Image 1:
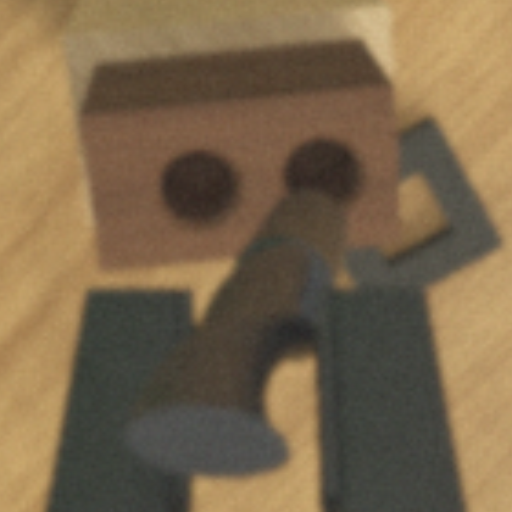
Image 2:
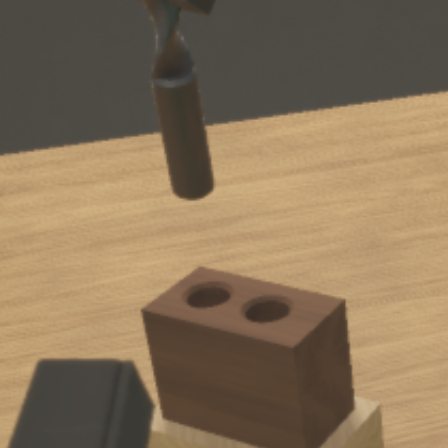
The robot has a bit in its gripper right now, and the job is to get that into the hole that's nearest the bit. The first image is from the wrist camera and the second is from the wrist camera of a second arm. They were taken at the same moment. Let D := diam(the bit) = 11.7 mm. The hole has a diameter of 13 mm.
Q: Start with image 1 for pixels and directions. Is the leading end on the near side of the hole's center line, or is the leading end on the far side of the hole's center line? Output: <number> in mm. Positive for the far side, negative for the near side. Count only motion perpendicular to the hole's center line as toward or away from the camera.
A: -6.0

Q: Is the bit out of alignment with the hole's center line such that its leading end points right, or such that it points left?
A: right

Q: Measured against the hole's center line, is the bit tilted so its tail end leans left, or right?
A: left

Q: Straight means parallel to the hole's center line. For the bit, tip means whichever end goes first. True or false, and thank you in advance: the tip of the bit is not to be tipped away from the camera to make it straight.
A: True

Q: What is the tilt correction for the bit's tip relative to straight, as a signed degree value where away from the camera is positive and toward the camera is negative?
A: -13°
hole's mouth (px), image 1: (321, 176)
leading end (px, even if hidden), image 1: (308, 230)
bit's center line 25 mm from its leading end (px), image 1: (291, 266)
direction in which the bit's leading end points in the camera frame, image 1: [0.12, -0.13, 0.98]
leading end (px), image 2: (193, 189)
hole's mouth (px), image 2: (208, 294)
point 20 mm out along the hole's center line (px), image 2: (198, 235)
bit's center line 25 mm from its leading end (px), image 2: (180, 115)
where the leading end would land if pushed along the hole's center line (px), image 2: (212, 306)
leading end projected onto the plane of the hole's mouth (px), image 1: (287, 151)

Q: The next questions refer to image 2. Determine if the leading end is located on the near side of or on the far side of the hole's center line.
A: near side

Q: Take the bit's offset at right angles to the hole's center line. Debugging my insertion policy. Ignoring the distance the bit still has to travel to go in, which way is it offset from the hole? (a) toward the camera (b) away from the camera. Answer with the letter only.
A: a
